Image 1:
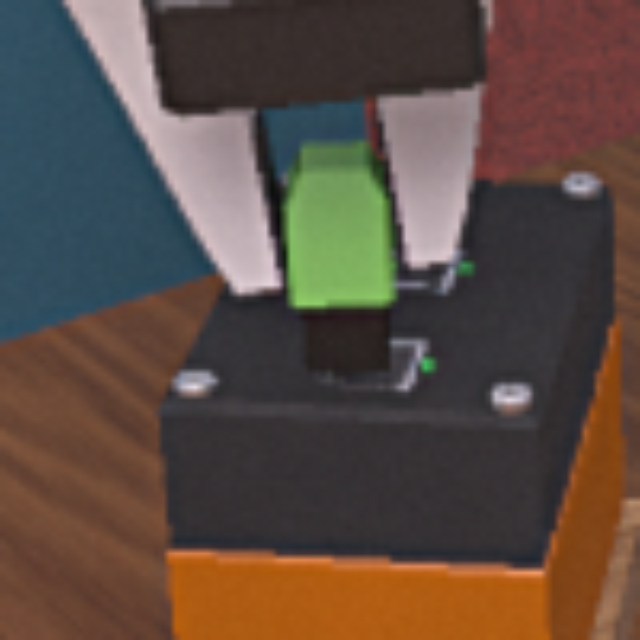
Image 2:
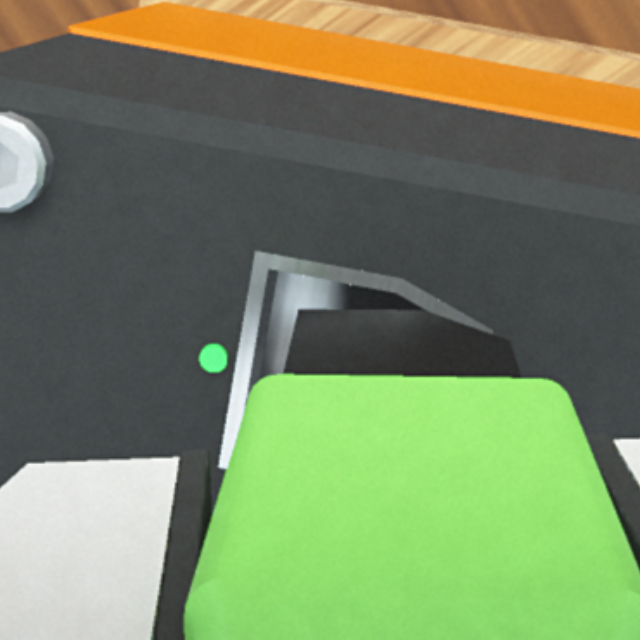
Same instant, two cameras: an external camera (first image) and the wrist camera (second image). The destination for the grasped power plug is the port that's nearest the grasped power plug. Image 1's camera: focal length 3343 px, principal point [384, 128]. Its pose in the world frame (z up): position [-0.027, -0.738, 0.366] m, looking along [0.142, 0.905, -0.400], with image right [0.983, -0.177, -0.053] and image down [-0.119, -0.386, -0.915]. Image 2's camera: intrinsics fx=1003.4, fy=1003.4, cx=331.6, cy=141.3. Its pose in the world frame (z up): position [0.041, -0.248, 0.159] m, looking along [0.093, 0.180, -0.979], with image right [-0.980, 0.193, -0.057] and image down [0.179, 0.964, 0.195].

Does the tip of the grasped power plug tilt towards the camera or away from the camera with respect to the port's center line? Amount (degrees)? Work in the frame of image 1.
0.0°

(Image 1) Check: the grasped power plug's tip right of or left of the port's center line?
left

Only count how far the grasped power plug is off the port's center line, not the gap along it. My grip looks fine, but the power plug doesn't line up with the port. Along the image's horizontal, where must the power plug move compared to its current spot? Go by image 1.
To the right of it.

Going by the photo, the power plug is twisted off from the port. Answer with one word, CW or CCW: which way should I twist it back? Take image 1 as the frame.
CW

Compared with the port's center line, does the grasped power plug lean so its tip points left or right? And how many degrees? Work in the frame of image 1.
right, 0.3°

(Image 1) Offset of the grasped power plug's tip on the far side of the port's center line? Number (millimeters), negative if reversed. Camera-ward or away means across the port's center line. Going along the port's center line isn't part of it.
1
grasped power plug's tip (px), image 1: [348, 356]
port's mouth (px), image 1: [368, 364]
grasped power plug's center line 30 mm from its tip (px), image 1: [337, 202]
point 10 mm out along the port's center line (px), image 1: [365, 314]
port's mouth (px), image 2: [356, 384]
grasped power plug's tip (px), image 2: [403, 403]
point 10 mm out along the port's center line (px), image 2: [350, 452]
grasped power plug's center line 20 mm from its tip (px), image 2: [409, 576]
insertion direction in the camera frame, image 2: [0.06, -0.19, 0.98]
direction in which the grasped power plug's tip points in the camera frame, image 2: [0.05, -0.20, 0.98]
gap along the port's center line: 1 mm
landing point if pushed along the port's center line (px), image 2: [402, 394]
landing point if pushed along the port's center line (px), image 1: [349, 363]

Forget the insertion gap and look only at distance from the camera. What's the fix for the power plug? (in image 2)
Move it toward the camera.

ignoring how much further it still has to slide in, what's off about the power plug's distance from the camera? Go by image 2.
it's too far

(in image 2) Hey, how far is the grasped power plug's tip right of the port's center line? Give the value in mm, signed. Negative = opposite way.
3

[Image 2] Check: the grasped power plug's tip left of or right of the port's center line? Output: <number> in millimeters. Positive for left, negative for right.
-3
